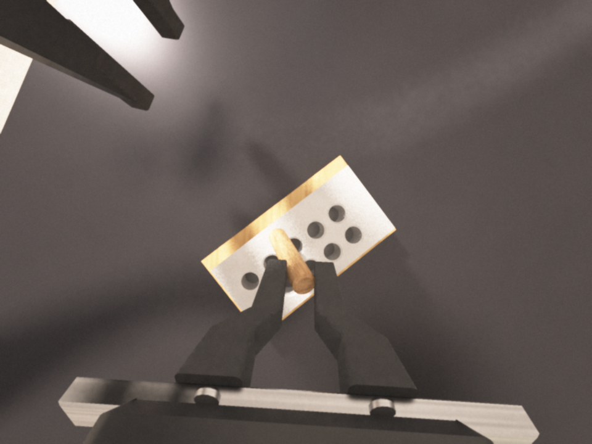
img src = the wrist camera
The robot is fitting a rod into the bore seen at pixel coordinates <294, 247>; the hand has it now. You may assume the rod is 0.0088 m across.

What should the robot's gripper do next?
Tilt the rod's back end 13.6° left and 21.8° up in the image, pivoting on its tip. Move the rod 0.89 cm right and 0.63 cm down in the image. Then push it straight in.

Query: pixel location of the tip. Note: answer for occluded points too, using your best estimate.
(277, 235)

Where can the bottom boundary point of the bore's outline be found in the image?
(294, 256)

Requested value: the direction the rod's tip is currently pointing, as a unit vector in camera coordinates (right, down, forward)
[-0.30, -0.36, 0.88]

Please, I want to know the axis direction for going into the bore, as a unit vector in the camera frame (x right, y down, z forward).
[-0.07, 0.01, 1.00]

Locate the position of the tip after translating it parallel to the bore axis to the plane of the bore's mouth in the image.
(277, 235)

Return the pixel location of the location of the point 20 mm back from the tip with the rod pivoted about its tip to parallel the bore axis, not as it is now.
(276, 237)
